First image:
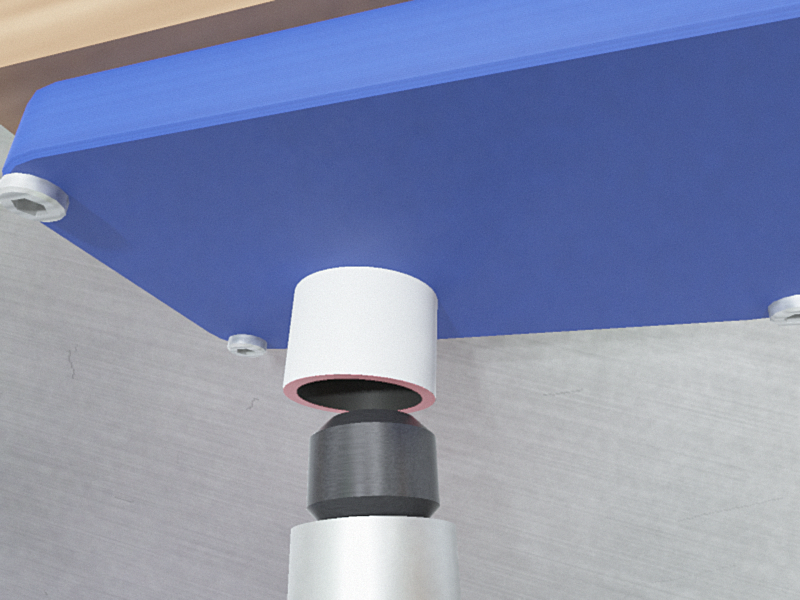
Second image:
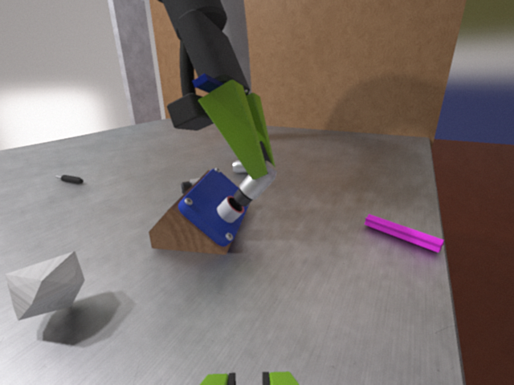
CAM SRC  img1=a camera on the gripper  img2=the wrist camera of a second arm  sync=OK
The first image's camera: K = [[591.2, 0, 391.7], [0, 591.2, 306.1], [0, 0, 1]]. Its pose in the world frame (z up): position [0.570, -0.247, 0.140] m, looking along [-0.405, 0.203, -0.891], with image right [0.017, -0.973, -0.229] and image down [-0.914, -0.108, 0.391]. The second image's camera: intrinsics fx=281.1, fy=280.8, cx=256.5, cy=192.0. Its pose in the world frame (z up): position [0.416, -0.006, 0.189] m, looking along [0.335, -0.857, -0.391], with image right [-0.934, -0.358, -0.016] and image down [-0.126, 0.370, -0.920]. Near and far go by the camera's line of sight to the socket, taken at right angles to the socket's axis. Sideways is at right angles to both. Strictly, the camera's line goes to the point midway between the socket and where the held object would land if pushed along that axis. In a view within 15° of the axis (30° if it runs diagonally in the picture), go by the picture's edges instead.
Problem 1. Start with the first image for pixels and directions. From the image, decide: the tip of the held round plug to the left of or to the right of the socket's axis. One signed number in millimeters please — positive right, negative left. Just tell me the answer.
2.0

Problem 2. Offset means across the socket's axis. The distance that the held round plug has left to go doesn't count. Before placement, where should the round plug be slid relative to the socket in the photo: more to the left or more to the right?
It should be slid more to the left.

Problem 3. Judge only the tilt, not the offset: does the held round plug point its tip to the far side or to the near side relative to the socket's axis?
far side

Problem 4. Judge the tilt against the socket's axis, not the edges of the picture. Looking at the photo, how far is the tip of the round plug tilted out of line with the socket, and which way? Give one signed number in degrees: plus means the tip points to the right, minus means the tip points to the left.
-4°

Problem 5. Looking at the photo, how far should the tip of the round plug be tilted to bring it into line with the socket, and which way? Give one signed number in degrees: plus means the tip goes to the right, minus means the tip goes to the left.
4°
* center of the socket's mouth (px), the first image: (359, 396)
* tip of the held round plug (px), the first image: (372, 422)
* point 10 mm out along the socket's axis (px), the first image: (354, 469)
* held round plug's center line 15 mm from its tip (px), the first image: (373, 537)
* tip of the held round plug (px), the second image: (238, 202)
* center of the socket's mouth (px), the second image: (235, 204)
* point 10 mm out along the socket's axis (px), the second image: (242, 198)
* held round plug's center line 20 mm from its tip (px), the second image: (252, 187)
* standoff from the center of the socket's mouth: 3.5 mm
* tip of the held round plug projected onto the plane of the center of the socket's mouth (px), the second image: (236, 204)
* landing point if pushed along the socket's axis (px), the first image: (373, 397)

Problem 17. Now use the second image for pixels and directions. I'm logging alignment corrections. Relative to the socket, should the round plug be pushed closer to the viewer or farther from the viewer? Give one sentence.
It should be pushed closer to the viewer.
